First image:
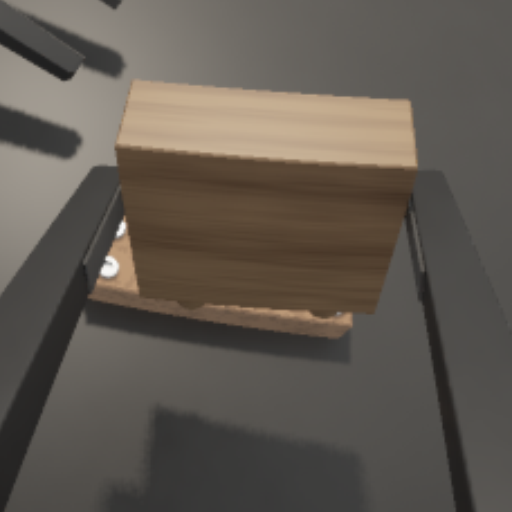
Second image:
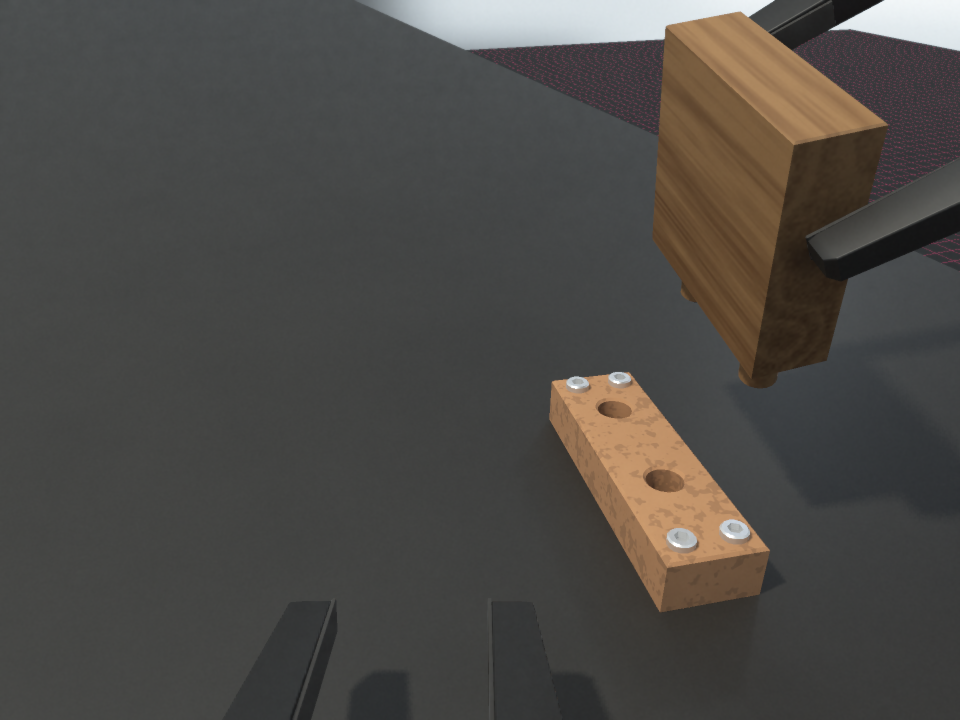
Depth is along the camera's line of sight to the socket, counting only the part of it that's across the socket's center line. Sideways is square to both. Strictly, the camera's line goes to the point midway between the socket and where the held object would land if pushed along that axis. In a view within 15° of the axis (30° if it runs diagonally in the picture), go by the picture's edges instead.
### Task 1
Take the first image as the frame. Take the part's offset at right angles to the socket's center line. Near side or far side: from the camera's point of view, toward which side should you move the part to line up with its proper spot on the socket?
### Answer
Far side
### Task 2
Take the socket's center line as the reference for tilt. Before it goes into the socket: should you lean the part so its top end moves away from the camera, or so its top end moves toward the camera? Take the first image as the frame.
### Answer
toward
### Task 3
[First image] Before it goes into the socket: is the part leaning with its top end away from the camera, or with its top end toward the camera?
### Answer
away
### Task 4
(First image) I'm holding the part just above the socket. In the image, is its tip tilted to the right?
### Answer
Yes
